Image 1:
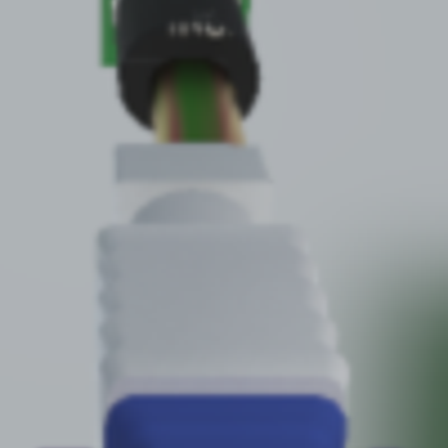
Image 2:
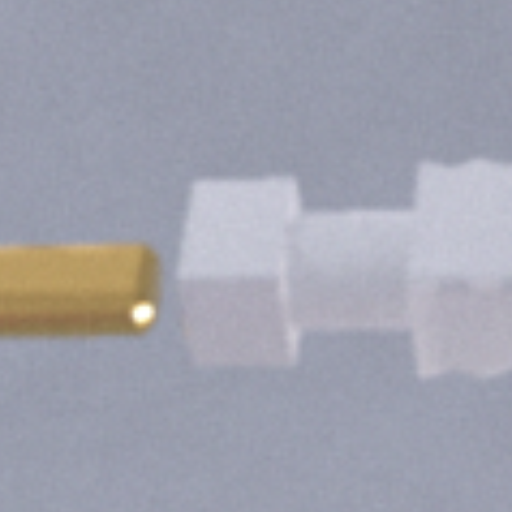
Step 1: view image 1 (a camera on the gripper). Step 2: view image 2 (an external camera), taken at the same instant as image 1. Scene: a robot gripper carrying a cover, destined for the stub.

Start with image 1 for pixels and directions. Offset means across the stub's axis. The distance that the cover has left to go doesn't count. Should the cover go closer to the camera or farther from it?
Farther
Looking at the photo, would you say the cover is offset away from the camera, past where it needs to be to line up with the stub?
No
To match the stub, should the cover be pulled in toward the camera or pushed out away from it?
Pushed out
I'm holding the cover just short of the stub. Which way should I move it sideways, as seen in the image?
Right.
